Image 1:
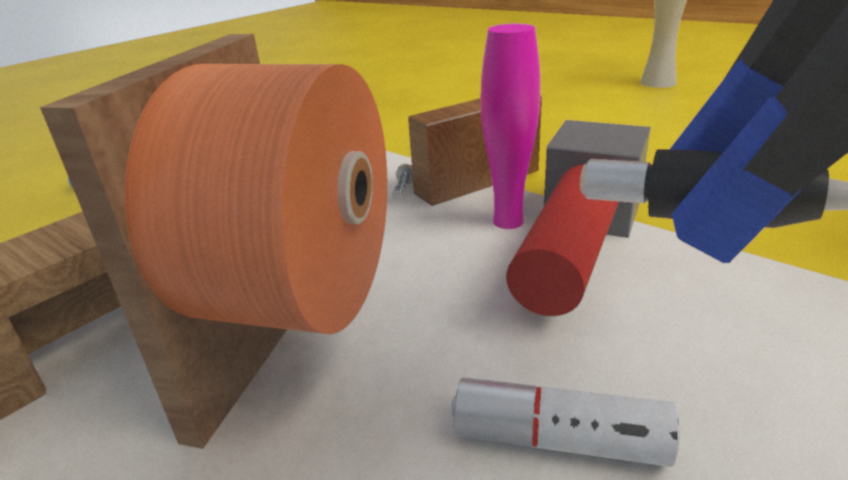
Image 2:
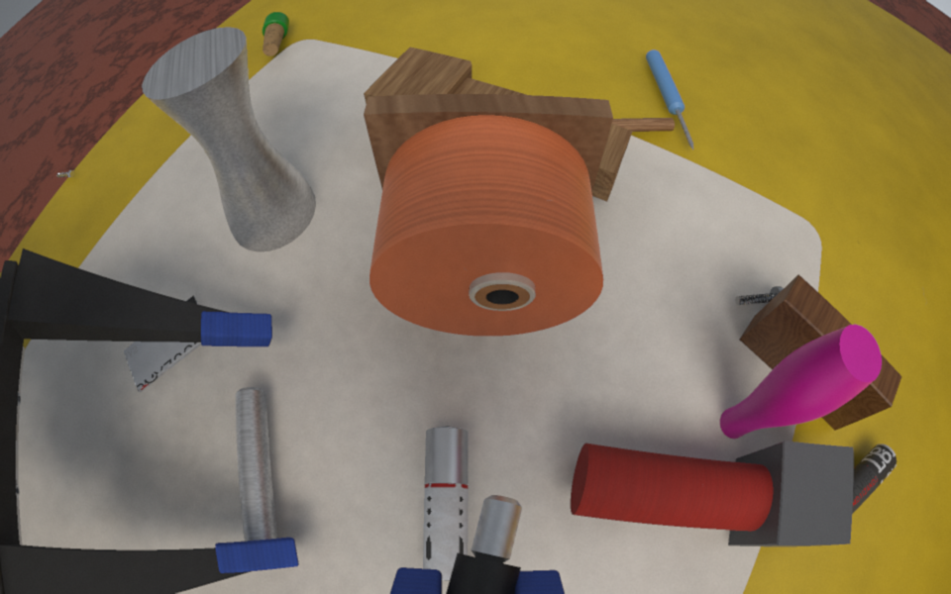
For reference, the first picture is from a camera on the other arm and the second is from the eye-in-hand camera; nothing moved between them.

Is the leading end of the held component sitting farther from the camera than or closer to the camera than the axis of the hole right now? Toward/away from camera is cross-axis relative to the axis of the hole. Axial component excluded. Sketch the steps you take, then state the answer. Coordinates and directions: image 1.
Image 1: tip at [583, 178], hole at [361, 188]
Image 2: tip at [504, 498], hole at [502, 297]
Let g be the gap along the axis, d the offset away from image 1's camera, and s the offset downward in image 1
s ≈ -4.7 mm
In image 1 it looks 46.8 mm out along the axis: 0.94 g + 0.35 d + 0.01 s = 46.8
In image 2 it looks 0.5 mm across the axis (right is positive): 0.88 d - 0.47 s = 0.5
Solving: g = 50.6 mm, d = -1.9 mm
So: Closer

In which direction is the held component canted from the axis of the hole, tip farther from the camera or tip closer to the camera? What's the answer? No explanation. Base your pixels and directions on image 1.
Farther

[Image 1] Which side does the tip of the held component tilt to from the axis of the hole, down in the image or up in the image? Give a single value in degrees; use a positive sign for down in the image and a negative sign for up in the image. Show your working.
Tip at [583, 178]
30 mm back along its center line: [743, 189]
If it were straight, that would be at [738, 185]
The difference has a component of 3.6 px down in the image
At about 5.19 px/mm, that's 3.6 / 5.19 = 0.7 mm
Its back end leans asin(0.7 / 30) = 1° that way, so its tip points up in the image
So: -1

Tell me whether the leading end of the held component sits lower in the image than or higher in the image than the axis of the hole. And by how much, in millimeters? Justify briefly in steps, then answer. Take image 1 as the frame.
Tip at [583, 178], hole at [361, 188]
Gap along the axis ≈ 50.8 mm
Pushed straight in, it lands at [359, 168]
Its miss has a component of 20.0 px up in the image
Scale that way ≈ 4.27 px/mm
Offset = 20.0 / 4.27 = 4.7 mm
So: Higher, 4.7 mm

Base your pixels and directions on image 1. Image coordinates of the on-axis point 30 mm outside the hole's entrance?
[486, 195]

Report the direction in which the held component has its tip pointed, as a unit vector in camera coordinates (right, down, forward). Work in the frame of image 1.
[-0.88, -0.12, 0.46]

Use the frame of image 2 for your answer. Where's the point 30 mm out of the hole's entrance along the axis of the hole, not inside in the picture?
[502, 411]

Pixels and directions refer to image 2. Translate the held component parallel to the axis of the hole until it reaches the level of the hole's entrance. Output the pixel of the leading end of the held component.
[504, 288]

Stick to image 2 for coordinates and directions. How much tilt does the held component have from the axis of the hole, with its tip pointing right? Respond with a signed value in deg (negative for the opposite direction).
13

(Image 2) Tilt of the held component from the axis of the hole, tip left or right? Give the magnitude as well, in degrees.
Right, 13 degrees
